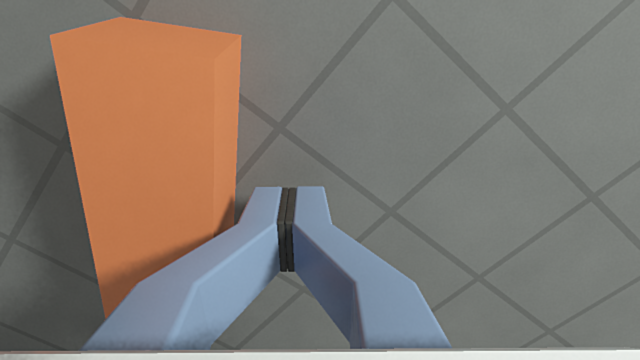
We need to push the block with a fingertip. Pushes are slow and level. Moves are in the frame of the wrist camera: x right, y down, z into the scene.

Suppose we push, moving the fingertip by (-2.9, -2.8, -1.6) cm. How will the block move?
It slides, and turns counterclockwise by about 25° (seen from above).

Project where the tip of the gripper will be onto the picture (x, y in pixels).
(187, 120)
